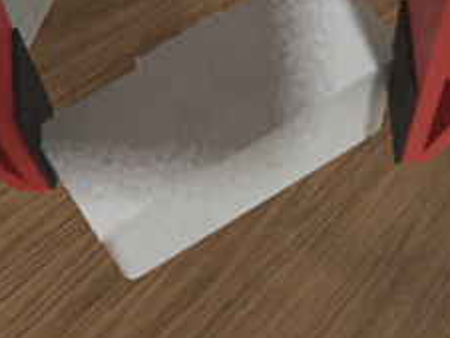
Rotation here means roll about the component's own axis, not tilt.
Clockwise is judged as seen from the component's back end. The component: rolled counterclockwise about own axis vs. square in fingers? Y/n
Yes
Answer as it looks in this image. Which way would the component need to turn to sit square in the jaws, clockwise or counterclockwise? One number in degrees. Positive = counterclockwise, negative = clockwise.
-28
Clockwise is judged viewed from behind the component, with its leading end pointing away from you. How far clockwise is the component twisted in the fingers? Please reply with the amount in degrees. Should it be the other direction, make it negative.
-28
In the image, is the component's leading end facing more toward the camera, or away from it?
Away
